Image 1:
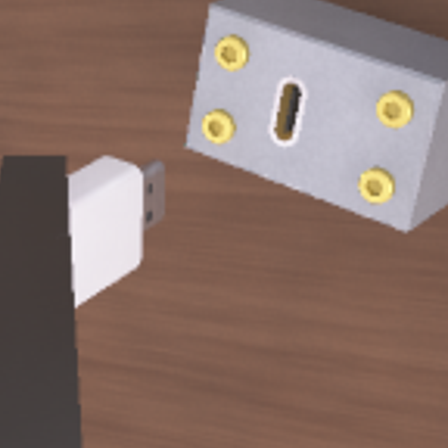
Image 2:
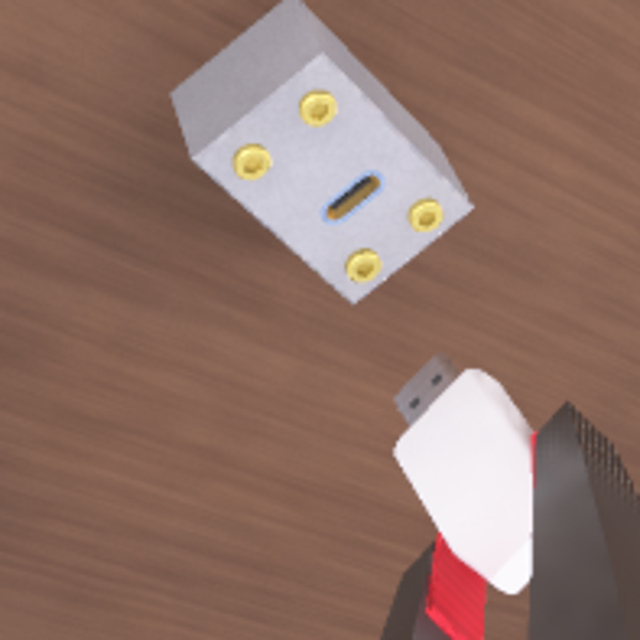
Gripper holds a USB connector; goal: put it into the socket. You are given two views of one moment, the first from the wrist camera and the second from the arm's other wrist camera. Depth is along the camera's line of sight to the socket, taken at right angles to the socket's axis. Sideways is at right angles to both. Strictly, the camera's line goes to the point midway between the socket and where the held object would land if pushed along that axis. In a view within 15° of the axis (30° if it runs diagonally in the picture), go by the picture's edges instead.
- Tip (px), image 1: (157, 189)
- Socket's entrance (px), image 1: (287, 112)
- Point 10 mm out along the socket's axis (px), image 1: (253, 129)
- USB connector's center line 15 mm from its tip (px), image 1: (81, 236)
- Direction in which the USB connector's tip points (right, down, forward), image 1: [0.62, -0.39, 0.69]
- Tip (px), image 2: (420, 378)
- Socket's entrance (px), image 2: (352, 197)
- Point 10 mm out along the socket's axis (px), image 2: (372, 240)
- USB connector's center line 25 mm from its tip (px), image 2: (516, 525)
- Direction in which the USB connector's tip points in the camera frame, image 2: [-0.42, -0.41, 0.81]
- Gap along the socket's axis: 39 mm
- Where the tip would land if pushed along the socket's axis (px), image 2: (336, 189)
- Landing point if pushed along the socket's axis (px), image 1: (306, 113)
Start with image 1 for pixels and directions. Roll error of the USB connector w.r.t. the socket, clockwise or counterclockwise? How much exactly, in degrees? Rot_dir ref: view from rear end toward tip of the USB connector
Counterclockwise, 5 deg
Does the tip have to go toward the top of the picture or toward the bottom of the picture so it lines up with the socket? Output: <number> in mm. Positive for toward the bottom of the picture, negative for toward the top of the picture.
-1
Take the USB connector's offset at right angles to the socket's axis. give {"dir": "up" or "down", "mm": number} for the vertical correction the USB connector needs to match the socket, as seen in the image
{"dir": "up", "mm": 1}
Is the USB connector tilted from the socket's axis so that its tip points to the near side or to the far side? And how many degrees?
Near side, 6 deg
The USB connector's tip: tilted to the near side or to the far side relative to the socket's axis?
Near side
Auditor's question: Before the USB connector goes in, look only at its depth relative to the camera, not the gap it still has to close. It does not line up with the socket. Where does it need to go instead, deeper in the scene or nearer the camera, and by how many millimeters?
Deeper in the scene, 3 mm
